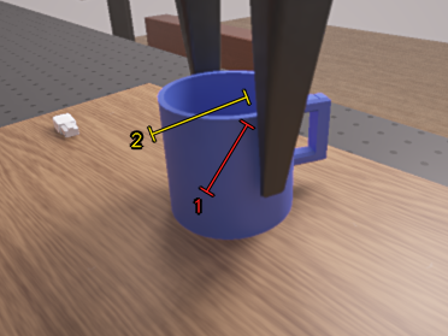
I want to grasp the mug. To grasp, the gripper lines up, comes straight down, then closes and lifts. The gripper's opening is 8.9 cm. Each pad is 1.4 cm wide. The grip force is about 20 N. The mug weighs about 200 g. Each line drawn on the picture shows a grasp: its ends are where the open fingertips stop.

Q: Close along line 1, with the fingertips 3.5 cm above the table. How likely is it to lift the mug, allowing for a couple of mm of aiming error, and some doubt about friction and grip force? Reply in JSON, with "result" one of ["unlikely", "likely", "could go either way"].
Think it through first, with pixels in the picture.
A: Open fingertips: (206, 191) and (247, 124)
Way in: clear.
The fingers overlap it by 4.3 cm from their tips.
Width at the pads: 8.1 cm
Once gripped, the pads press on it head-on.
Weight: about 200 g
Center of mass: (238, 155), 0.5 cm horizontally from the middle of where it's gripped
The pads can hold that.
Answer: {"result": "likely"}
